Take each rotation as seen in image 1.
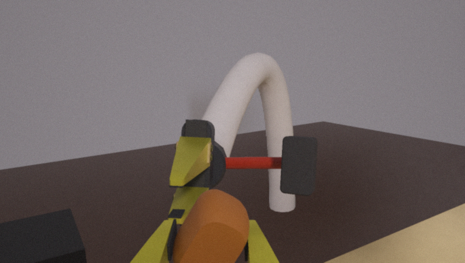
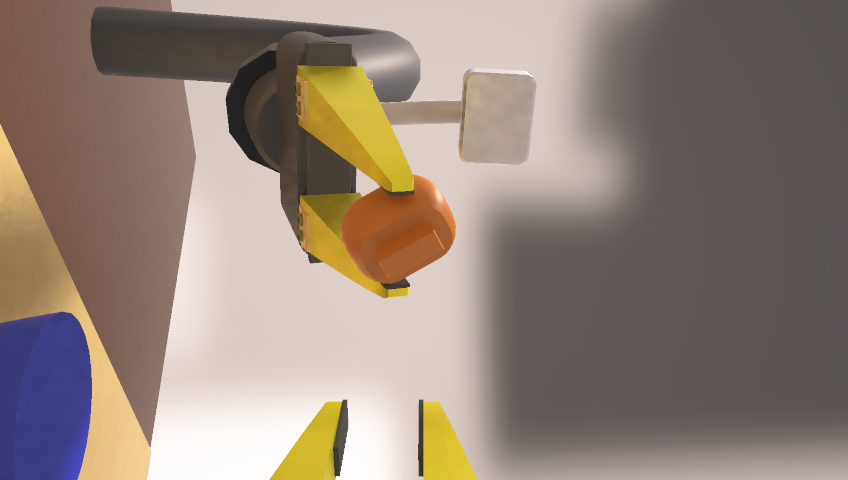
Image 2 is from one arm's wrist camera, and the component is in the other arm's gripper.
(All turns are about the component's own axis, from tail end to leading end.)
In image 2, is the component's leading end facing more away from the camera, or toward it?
Toward

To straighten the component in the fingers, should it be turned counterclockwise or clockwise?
Counterclockwise
